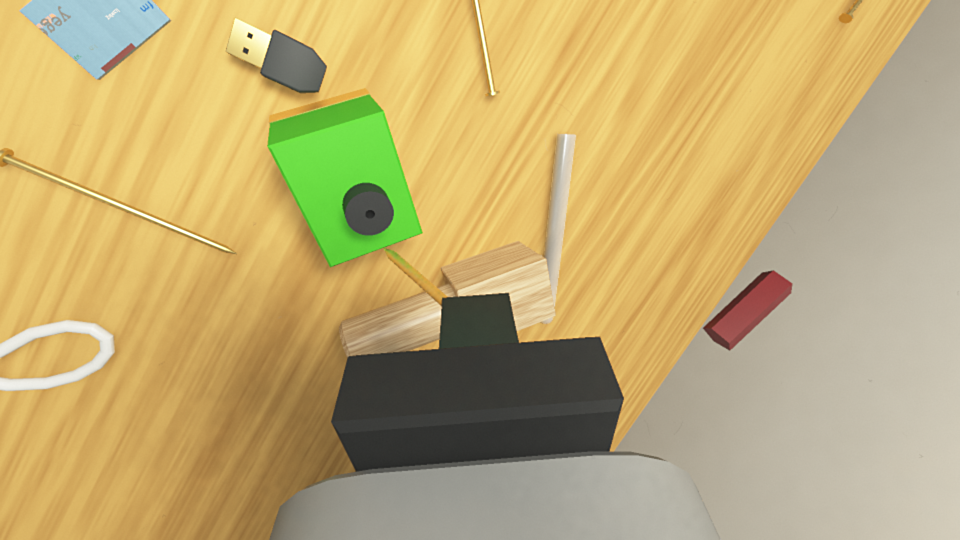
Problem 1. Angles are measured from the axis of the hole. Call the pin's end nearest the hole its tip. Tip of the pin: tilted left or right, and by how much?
Left by 16°

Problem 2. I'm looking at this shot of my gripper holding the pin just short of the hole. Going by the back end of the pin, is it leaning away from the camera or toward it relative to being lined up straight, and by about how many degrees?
Away from the camera, 5°

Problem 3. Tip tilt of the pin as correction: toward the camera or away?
As correction, the tip should be tilted 5° away from the camera.

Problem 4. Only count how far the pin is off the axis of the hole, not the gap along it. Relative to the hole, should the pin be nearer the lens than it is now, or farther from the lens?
Nearer

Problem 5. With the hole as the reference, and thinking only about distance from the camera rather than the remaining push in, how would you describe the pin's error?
Further from the camera than the target
